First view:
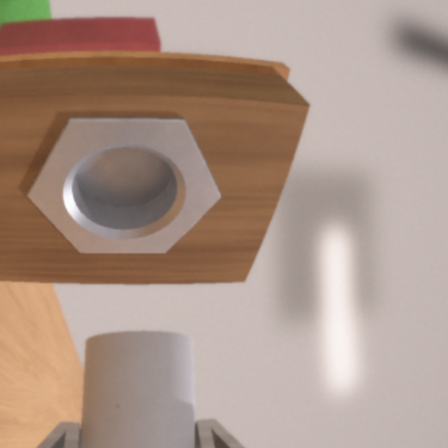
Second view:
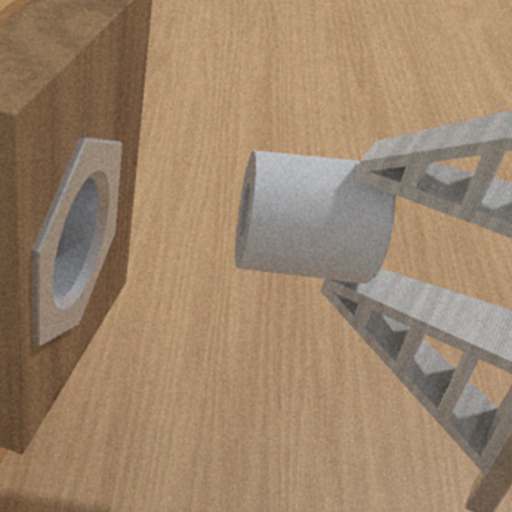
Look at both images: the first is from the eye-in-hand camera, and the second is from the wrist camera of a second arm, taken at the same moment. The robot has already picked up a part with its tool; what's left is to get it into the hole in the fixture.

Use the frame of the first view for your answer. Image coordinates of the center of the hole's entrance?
(124, 197)
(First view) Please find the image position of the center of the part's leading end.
(138, 343)
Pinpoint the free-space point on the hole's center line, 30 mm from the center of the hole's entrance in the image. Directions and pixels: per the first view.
(127, 291)
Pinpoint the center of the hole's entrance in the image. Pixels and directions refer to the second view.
(82, 241)
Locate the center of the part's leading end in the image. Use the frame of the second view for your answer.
(244, 210)
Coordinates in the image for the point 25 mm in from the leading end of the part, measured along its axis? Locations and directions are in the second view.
(358, 222)
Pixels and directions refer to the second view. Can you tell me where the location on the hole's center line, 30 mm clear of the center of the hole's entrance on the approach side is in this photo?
(212, 278)
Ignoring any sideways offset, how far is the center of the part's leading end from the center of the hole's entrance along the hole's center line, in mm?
30.7 mm
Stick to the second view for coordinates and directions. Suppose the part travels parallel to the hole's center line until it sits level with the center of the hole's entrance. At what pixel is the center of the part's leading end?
(118, 178)
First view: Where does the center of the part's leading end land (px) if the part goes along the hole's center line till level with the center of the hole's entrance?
(135, 252)
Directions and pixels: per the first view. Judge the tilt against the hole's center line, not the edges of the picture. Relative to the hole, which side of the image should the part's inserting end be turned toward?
Left
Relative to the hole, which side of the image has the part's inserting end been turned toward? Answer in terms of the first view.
Right
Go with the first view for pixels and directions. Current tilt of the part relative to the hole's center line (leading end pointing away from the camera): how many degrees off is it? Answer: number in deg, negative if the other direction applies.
-15
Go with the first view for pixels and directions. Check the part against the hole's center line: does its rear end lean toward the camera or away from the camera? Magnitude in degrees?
Away, 15°
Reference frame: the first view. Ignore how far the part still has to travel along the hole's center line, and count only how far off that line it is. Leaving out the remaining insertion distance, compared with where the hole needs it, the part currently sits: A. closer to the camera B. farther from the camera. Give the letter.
B
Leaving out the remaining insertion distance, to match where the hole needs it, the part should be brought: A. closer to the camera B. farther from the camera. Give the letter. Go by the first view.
A
